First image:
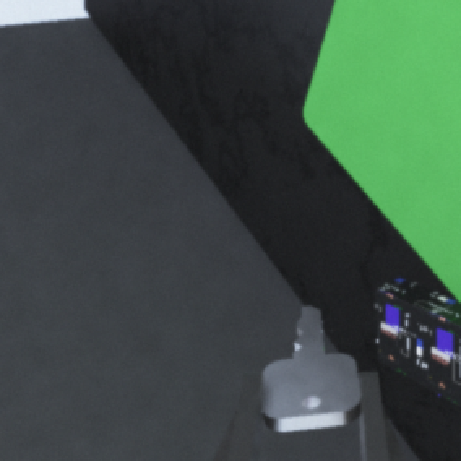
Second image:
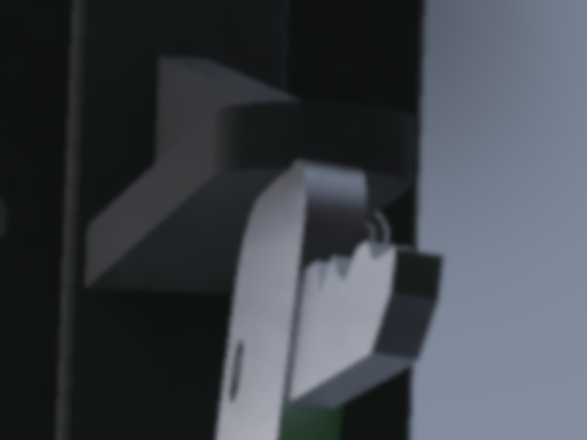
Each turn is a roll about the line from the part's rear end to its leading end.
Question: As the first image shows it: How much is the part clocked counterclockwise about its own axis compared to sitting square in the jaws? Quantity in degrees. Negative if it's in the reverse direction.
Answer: +6
